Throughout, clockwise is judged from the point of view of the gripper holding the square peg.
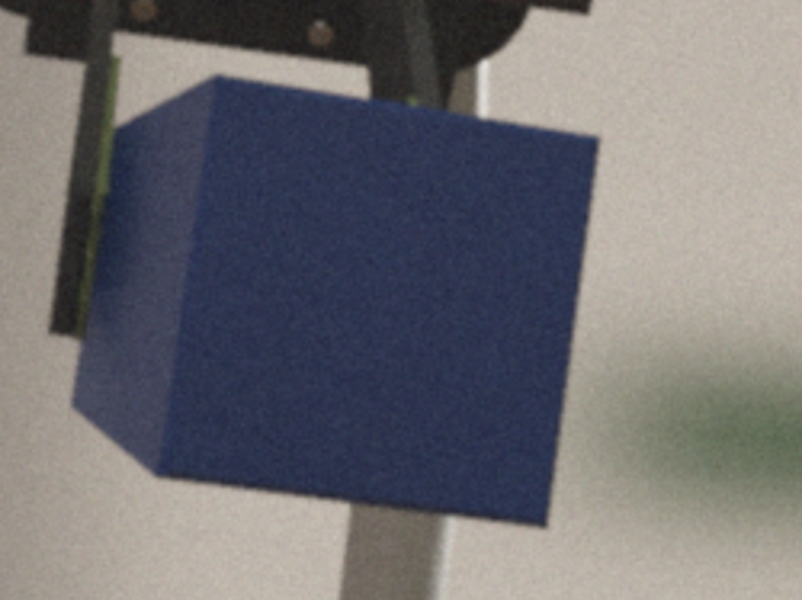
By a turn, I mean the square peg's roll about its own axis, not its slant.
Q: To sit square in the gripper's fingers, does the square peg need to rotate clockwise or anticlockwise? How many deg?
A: Clockwise, 1°
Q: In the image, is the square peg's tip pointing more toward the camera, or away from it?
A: Toward
